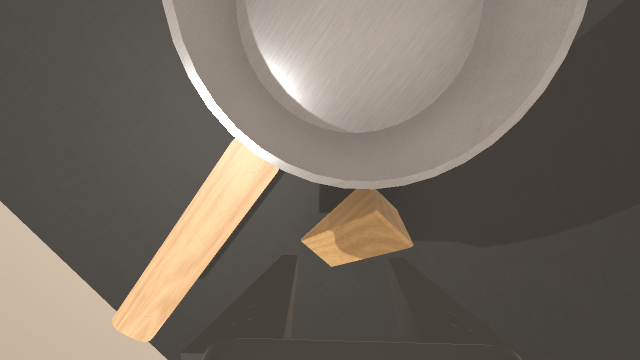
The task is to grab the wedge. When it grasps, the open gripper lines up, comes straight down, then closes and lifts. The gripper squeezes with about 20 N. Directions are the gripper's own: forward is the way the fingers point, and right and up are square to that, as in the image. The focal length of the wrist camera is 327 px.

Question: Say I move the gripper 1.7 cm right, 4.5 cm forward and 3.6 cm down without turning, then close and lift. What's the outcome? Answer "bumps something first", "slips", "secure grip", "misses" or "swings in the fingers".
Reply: misses

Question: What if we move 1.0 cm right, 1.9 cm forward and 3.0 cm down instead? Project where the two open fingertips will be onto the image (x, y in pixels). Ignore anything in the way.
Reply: (319, 289) and (394, 291)

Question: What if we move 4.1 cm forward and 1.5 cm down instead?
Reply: (303, 241) and (371, 243)

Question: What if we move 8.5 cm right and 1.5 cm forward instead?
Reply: (477, 247) and (558, 249)
